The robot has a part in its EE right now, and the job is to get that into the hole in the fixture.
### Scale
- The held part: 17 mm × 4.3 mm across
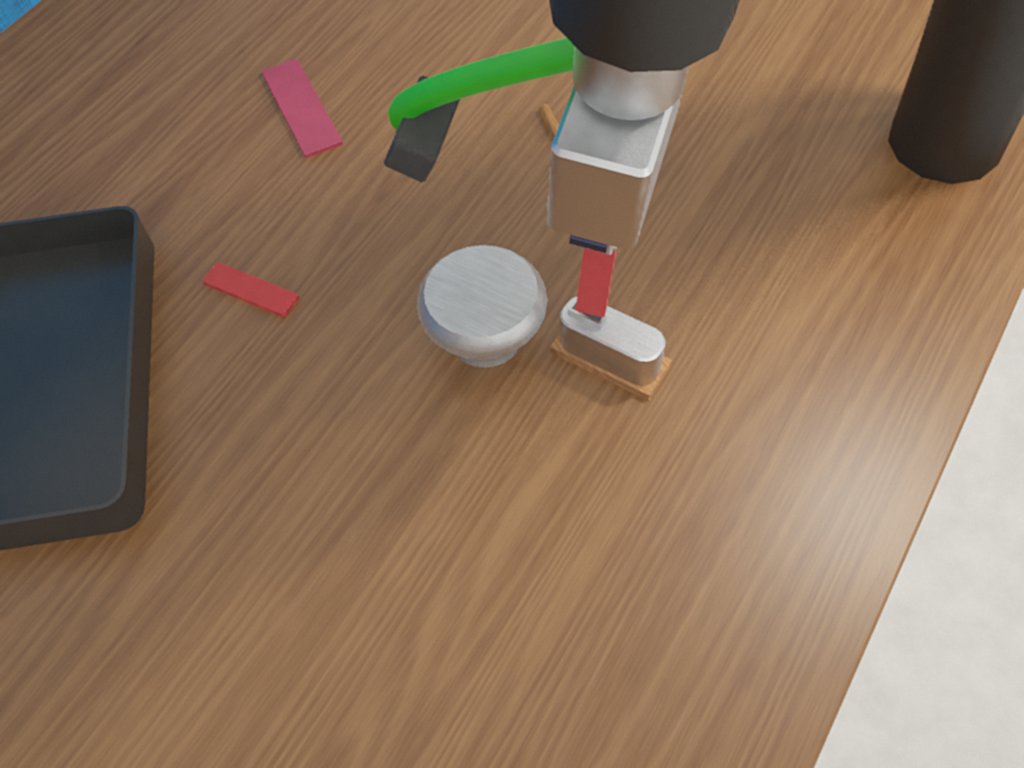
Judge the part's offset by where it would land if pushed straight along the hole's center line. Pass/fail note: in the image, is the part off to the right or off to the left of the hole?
Off to the right
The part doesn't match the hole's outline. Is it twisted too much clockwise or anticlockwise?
anticlockwise
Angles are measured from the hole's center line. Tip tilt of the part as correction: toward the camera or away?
As correction, the tip should be tilted 21.7° away from the camera.
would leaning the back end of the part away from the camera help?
no
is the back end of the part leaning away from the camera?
yes
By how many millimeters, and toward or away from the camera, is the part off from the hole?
3 mm toward the camera.
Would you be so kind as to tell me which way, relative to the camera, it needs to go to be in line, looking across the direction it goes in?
Away from the camera
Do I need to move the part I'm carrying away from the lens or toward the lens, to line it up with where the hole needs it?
I need to move it away from the lens.
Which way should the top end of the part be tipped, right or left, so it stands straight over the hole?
It should be tipped left.
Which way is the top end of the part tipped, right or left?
It's tipped right.
